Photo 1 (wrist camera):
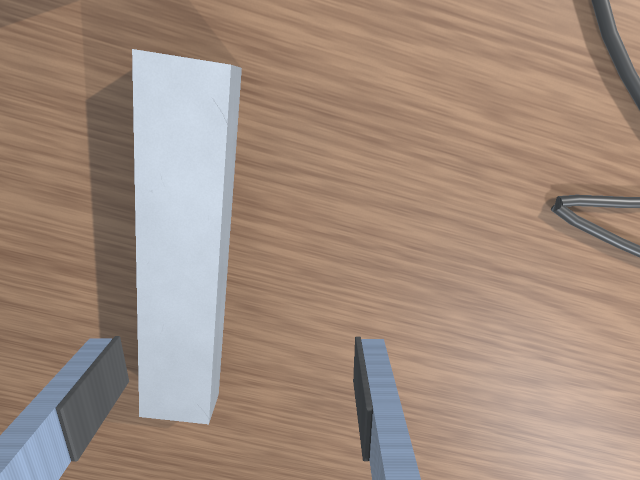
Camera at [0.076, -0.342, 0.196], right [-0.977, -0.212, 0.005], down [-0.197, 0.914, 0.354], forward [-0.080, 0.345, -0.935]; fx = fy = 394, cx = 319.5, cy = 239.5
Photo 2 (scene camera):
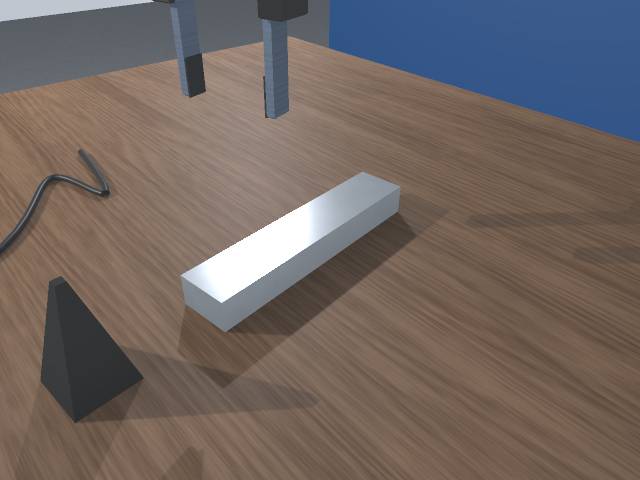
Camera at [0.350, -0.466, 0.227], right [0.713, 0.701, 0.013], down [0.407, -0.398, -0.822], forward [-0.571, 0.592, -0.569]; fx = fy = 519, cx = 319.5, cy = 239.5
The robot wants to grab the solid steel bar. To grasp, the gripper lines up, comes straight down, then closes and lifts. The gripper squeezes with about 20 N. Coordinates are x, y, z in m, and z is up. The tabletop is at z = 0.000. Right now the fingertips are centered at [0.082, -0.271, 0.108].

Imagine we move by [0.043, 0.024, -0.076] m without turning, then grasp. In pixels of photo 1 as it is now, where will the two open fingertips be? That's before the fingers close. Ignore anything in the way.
[103, 279] and [236, 279]

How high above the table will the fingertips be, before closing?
0.031 m

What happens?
The fingers miss it, and close on air.

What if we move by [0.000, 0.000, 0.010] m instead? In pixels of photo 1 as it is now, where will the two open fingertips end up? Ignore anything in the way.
[106, 384] and [357, 384]

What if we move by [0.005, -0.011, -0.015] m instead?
[133, 294] and [341, 294]

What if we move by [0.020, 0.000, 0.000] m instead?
[50, 346] and [282, 346]

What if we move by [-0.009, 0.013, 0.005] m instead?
[147, 415] and [375, 415]

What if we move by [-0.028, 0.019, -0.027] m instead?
[236, 368] and [409, 368]

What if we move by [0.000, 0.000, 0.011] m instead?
[104, 387] and [357, 387]

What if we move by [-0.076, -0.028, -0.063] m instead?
[385, 239] and [535, 239]

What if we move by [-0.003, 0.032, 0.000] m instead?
[130, 446] and [337, 446]
